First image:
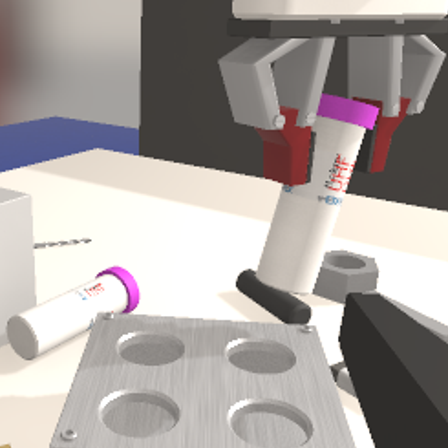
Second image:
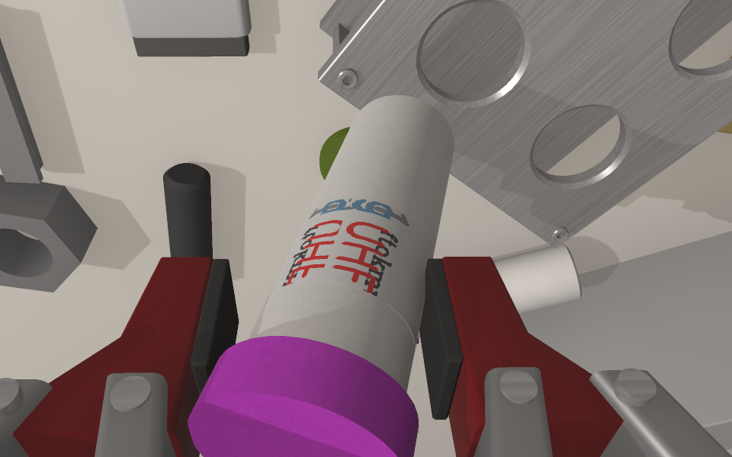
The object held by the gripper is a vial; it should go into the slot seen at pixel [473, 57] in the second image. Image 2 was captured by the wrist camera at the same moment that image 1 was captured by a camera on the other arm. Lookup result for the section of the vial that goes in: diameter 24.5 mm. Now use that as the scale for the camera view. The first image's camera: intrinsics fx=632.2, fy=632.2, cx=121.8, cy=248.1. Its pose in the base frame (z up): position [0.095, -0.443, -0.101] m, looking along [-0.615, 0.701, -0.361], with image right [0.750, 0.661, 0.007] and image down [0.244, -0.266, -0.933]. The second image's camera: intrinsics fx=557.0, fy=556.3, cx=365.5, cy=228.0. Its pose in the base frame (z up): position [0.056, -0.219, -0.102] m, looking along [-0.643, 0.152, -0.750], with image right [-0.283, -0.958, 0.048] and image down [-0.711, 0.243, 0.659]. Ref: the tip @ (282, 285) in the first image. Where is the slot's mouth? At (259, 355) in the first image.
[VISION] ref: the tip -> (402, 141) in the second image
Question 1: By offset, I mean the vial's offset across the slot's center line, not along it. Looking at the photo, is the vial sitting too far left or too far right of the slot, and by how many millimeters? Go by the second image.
Too far left, 22.2 mm
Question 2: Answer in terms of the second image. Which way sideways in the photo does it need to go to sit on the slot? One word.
right
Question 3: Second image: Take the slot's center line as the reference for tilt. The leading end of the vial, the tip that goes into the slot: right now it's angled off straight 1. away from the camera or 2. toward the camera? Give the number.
1
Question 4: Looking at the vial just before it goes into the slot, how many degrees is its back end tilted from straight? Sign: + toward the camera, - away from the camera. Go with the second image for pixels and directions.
+6°
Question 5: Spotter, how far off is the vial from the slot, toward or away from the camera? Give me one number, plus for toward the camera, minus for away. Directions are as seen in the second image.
-2.5 mm
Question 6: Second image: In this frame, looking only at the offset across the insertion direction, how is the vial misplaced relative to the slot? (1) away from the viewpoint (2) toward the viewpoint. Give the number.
1
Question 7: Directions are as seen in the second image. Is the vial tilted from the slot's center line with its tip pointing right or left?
Right
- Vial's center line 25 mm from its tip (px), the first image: (300, 229)
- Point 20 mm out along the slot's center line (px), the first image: (264, 311)
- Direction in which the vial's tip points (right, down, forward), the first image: [-0.24, 0.95, 0.22]
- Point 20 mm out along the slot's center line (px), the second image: (490, 94)
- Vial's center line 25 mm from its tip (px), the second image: (380, 206)
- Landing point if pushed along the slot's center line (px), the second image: (393, 94)
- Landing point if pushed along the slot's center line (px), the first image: (277, 332)
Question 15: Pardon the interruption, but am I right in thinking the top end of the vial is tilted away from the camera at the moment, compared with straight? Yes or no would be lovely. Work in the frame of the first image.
Yes
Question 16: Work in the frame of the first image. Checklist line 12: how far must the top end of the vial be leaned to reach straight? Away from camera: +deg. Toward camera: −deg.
-11°
